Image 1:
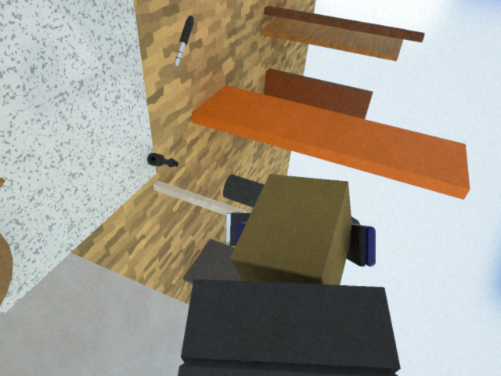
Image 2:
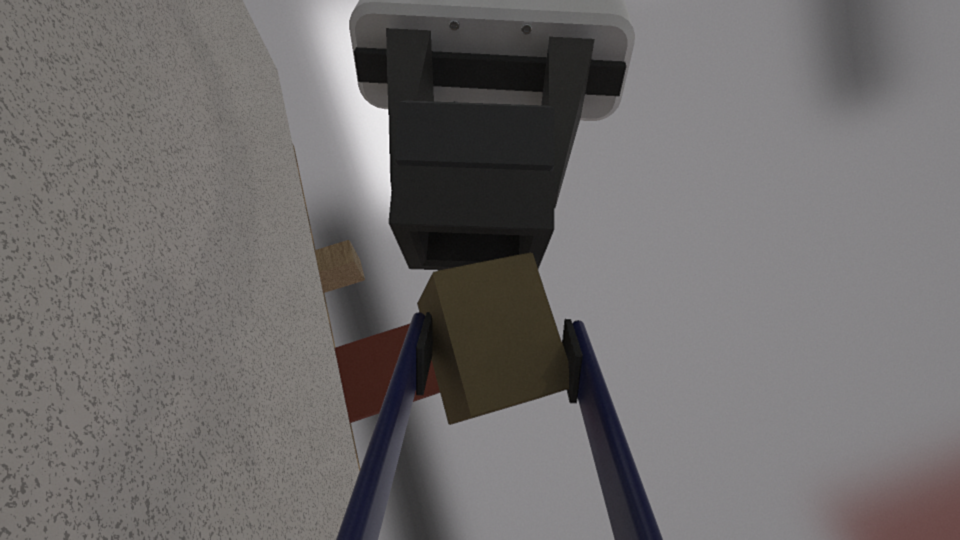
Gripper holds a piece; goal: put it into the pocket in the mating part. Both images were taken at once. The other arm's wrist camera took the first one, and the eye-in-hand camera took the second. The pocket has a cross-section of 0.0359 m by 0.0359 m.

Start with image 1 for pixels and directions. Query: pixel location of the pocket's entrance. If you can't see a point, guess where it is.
(282, 315)
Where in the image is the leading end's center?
(282, 291)
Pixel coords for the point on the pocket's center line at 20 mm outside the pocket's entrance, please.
(282, 260)
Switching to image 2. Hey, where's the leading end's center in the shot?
(471, 278)
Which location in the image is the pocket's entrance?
(472, 252)
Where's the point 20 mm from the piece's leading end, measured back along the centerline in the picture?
(488, 335)
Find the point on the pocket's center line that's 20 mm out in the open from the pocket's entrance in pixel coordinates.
(469, 307)
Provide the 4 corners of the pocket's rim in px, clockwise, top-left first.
(416, 233), (527, 237), (518, 268), (426, 264)
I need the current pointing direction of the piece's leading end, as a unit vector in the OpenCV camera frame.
[-0.28, -0.92, 0.27]
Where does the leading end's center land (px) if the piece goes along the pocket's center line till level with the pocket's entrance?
(472, 244)
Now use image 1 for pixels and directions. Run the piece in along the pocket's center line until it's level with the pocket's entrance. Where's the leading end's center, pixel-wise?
(282, 324)
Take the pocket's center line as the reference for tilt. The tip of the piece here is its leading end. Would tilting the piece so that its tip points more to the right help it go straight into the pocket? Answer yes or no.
yes
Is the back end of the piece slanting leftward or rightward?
It slants rightward.
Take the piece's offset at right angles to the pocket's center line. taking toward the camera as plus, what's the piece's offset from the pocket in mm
-8.4 mm
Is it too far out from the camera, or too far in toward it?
Too far out from the camera, 8.4 mm.
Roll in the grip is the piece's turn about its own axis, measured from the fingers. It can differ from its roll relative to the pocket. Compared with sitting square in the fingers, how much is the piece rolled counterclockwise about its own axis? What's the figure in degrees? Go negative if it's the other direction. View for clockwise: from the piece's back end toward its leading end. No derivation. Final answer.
-14.6
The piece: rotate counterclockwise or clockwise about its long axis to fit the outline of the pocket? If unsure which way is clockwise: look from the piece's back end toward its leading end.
counterclockwise
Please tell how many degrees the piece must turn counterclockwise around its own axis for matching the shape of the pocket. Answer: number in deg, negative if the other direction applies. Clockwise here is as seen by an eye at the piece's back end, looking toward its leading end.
+14.5
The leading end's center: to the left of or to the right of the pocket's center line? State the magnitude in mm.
0.2 mm left
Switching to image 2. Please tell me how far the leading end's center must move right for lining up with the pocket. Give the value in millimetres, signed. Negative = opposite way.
-0.1
